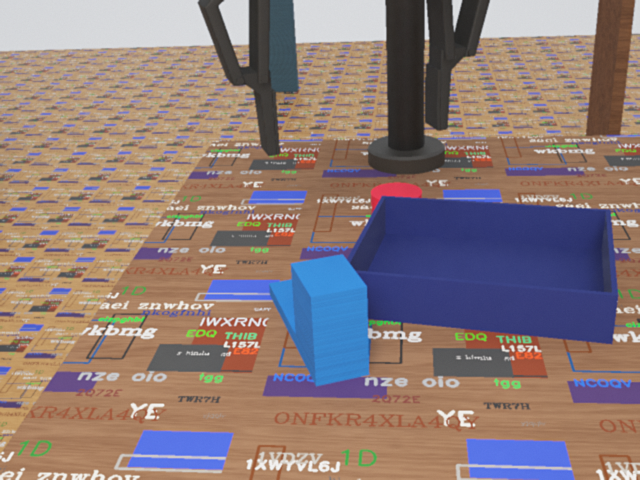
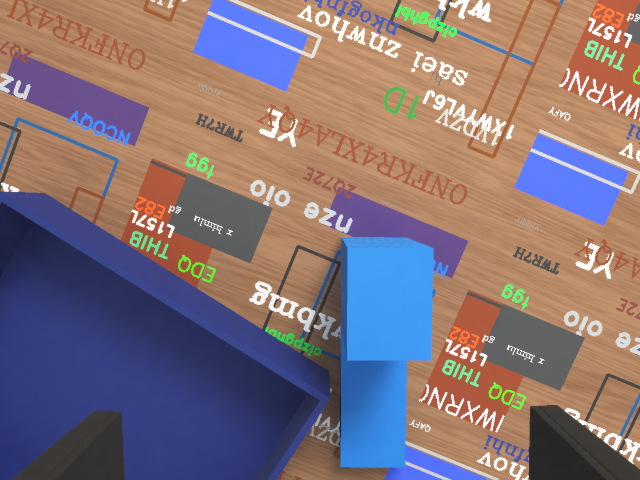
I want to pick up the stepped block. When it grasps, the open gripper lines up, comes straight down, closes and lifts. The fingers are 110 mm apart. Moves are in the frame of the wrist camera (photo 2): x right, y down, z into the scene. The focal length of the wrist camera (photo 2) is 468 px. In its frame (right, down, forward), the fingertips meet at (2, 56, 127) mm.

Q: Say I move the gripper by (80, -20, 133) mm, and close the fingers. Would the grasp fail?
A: Yes.

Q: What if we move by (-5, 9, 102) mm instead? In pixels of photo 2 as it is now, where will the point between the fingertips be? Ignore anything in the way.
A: (312, 372)
